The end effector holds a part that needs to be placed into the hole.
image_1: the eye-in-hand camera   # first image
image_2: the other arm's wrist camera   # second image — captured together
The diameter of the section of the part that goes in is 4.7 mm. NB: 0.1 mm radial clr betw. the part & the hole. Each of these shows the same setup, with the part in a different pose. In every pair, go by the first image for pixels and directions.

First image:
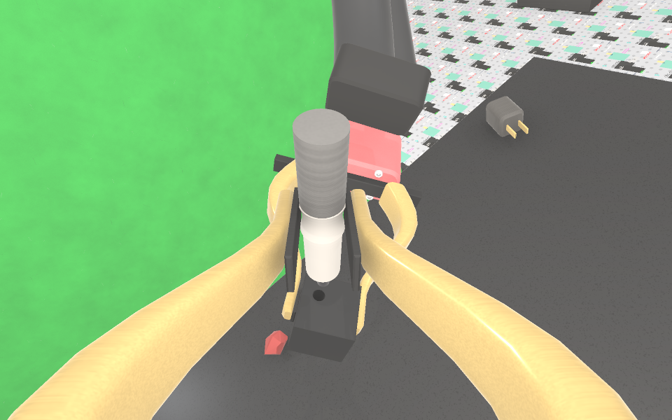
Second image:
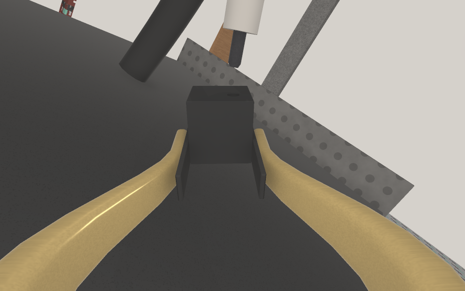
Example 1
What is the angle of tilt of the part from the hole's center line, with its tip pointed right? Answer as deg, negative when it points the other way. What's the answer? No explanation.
10
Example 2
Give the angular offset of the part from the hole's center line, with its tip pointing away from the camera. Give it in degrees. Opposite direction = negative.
4
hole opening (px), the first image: [318, 295]

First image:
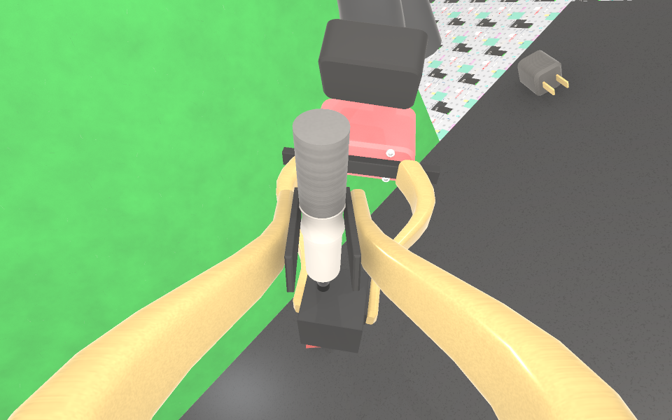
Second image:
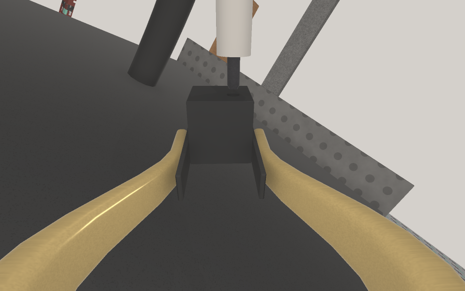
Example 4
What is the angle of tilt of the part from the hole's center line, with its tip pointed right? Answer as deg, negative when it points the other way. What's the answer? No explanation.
0
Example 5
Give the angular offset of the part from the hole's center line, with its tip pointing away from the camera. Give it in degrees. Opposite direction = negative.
0
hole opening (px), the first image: [323, 285]

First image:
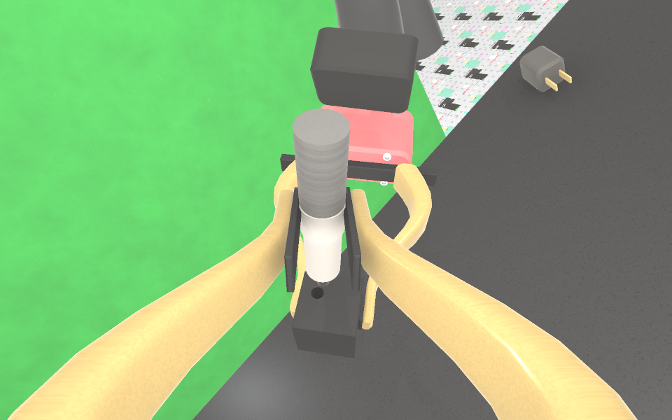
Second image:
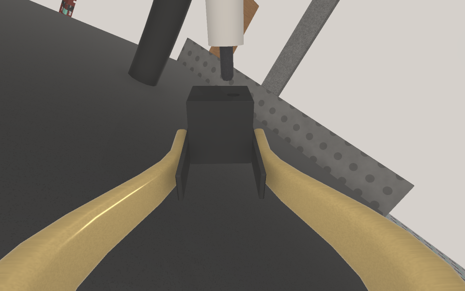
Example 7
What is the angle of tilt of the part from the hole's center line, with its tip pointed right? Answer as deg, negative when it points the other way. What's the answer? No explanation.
-2
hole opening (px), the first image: [317, 292]

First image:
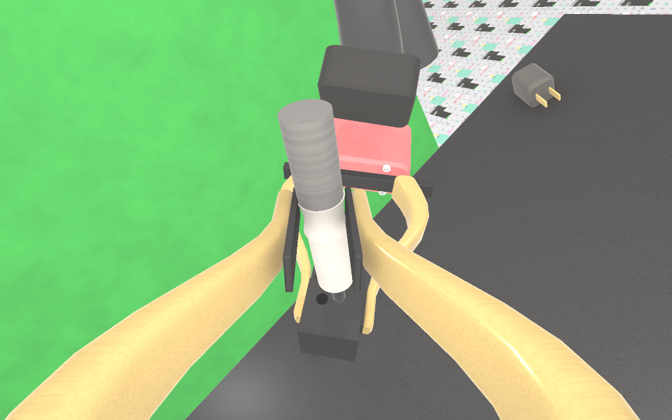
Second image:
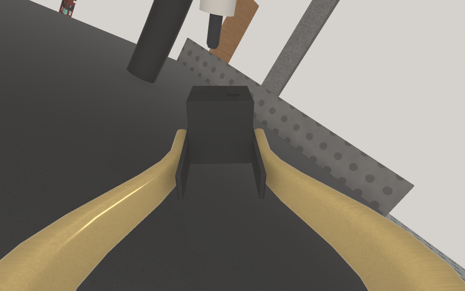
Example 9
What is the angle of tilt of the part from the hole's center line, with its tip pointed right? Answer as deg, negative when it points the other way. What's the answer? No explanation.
8
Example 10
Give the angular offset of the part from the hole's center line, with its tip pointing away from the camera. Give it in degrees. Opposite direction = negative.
-10
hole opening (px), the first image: [322, 298]

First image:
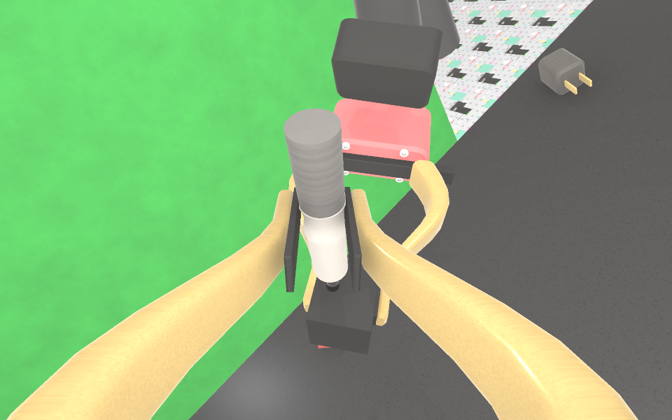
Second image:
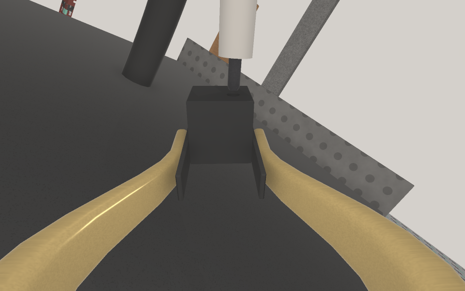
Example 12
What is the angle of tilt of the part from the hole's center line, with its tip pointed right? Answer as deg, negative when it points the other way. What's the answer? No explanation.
3
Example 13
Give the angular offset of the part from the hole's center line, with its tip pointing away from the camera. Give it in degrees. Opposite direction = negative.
0
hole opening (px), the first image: [332, 285]

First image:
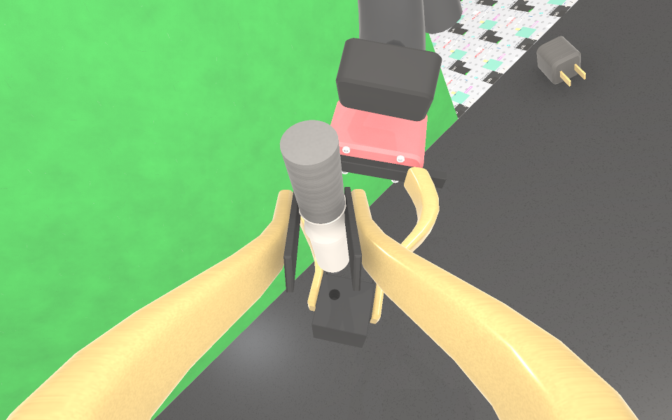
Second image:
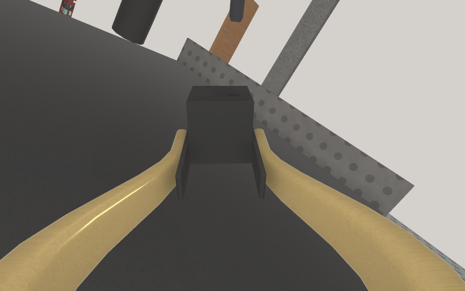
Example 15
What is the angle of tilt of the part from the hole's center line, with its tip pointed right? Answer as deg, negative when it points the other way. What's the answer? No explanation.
6
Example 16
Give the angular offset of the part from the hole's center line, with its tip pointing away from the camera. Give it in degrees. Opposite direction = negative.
1
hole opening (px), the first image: [334, 294]
